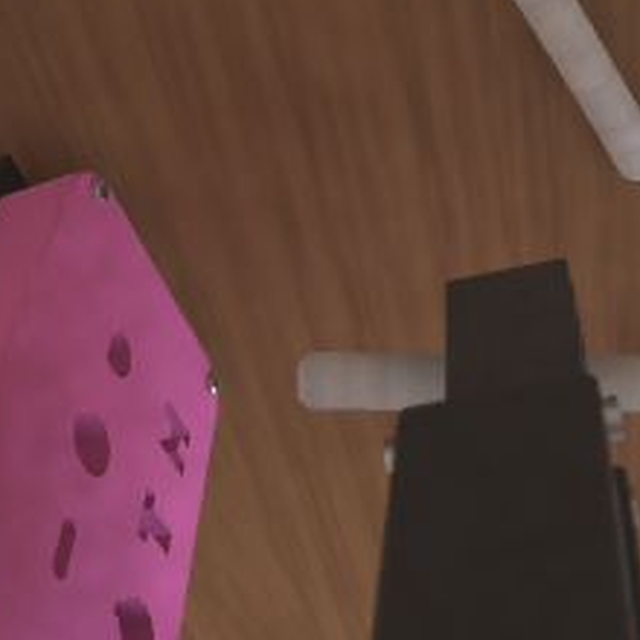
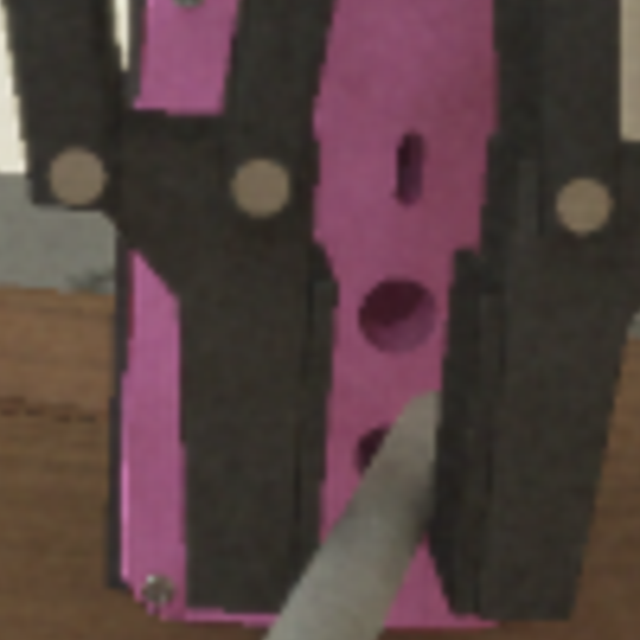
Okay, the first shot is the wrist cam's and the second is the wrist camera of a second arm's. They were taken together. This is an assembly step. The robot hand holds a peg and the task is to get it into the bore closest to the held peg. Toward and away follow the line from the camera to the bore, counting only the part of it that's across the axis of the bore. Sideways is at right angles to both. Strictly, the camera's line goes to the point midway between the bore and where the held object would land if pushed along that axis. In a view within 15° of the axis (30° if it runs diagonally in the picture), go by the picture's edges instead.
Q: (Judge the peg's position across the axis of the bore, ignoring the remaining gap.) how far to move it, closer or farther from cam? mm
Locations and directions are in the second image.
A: closer, 3.2 mm

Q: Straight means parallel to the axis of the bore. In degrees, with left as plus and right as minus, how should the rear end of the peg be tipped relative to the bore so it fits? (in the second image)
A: -17°
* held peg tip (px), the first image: [299, 380]
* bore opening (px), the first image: [92, 442]
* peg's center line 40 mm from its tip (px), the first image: [577, 382]
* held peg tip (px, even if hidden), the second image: [437, 421]
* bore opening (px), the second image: [398, 316]
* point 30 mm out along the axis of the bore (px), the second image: [428, 384]
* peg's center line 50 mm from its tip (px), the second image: [337, 610]
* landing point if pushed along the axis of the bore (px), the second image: [401, 339]
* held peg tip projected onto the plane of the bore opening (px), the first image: [94, 423]
